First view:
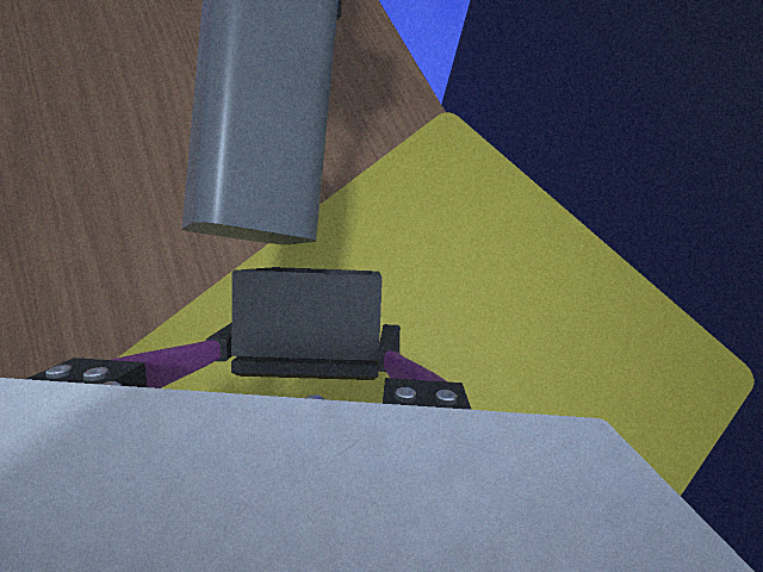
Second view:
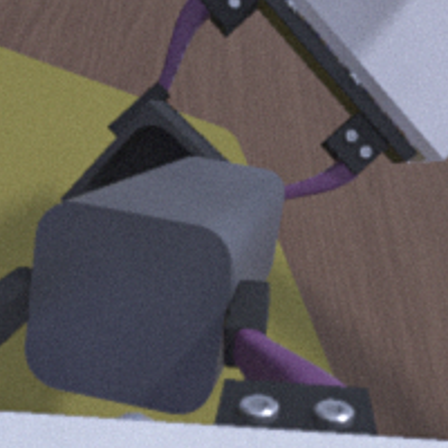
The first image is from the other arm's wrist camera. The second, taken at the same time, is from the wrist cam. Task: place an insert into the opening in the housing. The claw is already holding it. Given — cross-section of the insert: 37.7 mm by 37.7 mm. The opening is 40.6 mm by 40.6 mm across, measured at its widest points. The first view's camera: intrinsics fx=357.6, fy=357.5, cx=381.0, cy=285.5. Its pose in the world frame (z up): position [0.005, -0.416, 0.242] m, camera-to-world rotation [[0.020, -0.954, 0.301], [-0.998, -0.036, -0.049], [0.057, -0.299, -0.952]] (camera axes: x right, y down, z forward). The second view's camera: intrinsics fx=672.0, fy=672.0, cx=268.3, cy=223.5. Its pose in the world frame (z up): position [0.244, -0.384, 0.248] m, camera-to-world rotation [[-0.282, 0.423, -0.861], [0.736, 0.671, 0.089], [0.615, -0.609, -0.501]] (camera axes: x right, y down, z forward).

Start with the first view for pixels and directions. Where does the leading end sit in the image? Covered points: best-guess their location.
(249, 235)
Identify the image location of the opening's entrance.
(318, 270)
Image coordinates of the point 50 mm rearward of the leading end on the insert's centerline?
(262, 89)
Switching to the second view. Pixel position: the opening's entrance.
(154, 197)
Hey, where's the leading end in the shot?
(223, 219)
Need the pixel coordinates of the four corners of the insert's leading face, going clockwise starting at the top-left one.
(175, 152), (288, 173), (269, 284), (160, 262)
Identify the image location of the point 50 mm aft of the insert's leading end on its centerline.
(186, 253)
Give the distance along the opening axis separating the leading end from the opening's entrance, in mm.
12 mm
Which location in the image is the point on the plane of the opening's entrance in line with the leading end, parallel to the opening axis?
(226, 213)
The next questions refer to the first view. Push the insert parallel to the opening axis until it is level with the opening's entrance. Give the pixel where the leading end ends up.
(248, 269)
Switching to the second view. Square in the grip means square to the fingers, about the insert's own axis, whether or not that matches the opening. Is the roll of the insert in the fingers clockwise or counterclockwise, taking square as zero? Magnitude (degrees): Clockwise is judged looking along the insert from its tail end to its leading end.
clockwise, 6.6°
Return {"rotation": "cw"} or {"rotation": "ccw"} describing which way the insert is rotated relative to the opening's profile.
{"rotation": "ccw"}
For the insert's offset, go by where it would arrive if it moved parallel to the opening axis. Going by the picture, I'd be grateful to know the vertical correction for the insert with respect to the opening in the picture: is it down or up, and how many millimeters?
Up, 5 mm
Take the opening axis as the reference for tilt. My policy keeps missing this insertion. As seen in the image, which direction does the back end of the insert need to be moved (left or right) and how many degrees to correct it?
Right, 5.1 degrees
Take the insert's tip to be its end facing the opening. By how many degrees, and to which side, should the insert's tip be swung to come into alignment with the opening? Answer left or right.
5.1 degrees, left
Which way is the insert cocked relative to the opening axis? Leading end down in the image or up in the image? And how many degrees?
up, 0.9°
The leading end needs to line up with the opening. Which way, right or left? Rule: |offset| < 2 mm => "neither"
left
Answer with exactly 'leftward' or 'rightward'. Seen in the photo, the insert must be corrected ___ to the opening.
leftward
